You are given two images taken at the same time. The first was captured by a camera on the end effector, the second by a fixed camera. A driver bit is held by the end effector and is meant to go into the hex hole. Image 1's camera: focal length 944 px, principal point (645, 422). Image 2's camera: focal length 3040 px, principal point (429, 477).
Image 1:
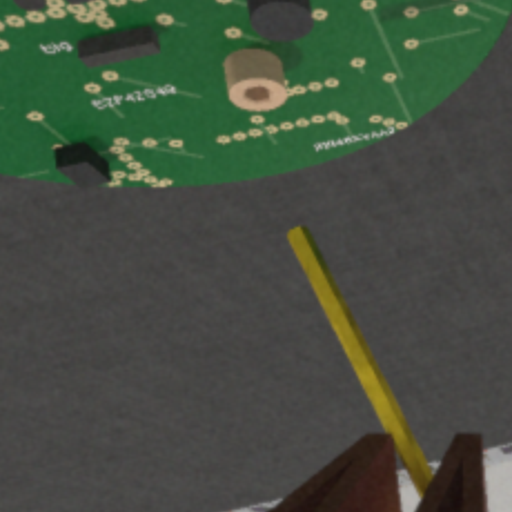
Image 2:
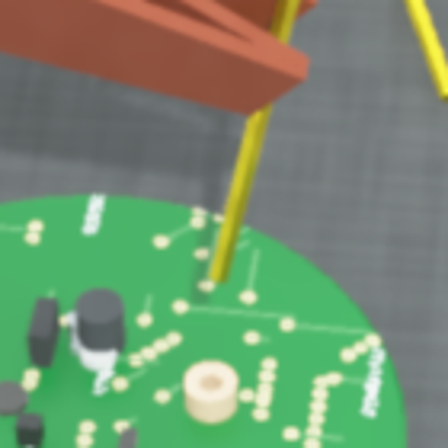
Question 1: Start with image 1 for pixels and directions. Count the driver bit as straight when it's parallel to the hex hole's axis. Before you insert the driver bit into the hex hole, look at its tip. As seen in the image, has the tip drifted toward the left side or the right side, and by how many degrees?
The left side, 16 degrees
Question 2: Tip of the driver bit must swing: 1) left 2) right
2
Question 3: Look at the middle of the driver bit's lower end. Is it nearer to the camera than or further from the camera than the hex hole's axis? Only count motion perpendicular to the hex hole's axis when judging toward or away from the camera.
Further
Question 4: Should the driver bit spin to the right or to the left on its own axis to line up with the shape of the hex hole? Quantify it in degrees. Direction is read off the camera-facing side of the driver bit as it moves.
Hard to tell from this view: probably between 20 degrees left and 17 degrees right. I'd look again from closer, or from another side.
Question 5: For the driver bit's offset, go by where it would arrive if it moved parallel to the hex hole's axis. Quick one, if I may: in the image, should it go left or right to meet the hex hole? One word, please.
left
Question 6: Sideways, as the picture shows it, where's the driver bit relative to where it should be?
Too far right
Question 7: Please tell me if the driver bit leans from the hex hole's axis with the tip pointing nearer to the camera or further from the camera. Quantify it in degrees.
Nearer, 7 degrees
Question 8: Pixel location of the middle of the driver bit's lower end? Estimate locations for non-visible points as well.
(296, 229)
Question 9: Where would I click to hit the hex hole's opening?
(258, 95)
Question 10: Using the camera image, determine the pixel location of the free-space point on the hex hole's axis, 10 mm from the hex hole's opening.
(268, 157)
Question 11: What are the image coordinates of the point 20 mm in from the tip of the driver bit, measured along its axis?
(361, 357)
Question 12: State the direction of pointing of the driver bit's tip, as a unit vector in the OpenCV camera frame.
[-0.45, -0.89, 0.00]
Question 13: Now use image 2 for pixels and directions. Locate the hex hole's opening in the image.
(210, 381)
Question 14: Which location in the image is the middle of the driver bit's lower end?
(218, 278)
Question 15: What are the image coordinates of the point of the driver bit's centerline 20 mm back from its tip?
(247, 164)
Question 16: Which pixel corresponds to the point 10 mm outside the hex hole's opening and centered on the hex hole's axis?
(209, 336)
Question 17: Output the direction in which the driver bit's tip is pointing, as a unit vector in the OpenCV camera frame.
[-0.24, 0.77, 0.59]
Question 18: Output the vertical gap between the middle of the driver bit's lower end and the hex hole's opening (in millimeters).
20.9 mm
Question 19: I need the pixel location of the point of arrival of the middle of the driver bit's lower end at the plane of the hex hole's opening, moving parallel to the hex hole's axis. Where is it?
(221, 374)
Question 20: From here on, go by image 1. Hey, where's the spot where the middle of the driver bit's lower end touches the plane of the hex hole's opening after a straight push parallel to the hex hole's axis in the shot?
(273, 98)
